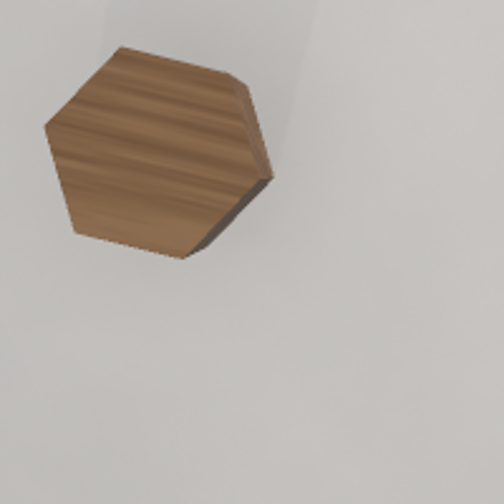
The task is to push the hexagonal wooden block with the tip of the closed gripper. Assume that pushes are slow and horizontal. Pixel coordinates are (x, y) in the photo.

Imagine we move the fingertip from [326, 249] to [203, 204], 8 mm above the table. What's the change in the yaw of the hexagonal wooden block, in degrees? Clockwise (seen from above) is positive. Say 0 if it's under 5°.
22
